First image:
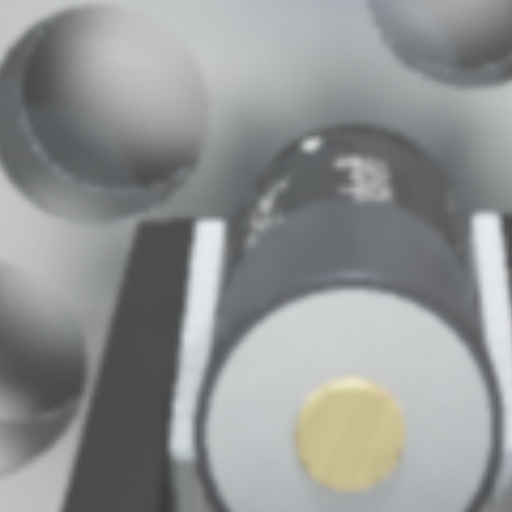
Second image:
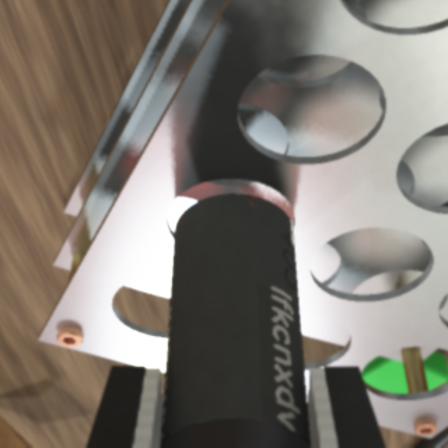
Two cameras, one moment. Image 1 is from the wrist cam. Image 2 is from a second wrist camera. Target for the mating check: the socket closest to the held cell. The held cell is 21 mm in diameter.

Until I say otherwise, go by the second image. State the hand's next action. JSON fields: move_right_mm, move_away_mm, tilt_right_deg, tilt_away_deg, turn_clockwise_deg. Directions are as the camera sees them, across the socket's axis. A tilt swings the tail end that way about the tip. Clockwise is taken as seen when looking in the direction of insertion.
{"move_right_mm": -0.5, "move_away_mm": -0.2, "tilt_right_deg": 0, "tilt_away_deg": 0, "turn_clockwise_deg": 0}
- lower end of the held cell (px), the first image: [348, 234]
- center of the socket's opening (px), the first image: [353, 232]
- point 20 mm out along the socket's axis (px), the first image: [354, 271]
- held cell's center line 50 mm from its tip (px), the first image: [349, 355]
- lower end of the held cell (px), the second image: [233, 232]
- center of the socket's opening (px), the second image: [230, 222]
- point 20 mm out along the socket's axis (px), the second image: [231, 320]
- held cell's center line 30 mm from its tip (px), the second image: [234, 391]
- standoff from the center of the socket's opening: 2 mm
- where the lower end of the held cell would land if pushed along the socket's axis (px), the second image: [233, 223]
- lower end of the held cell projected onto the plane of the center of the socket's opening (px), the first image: [348, 230]
